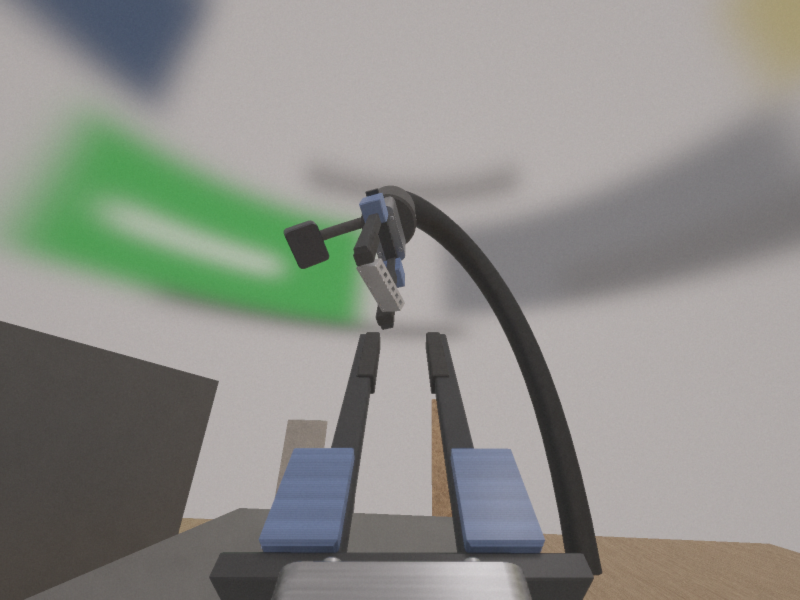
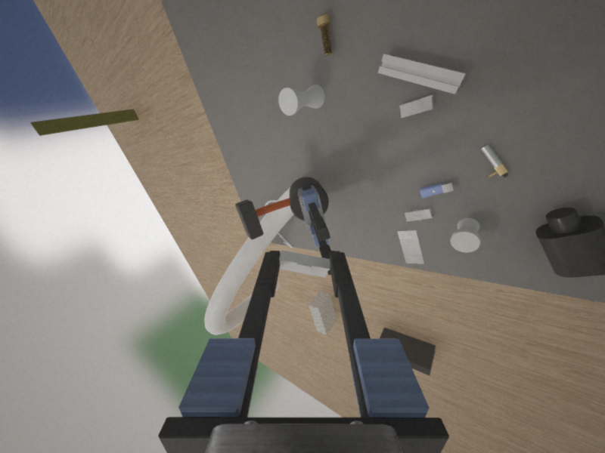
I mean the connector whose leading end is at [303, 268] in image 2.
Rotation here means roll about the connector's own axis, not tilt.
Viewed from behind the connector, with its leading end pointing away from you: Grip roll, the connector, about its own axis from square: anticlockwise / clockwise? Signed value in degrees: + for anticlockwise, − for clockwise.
-8.5
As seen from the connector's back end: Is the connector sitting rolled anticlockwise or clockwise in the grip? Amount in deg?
8.5 deg clockwise
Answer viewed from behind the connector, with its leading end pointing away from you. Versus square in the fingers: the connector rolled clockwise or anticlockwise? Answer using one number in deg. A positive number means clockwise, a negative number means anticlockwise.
+8.5
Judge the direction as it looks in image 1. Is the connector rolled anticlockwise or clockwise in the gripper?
anticlockwise
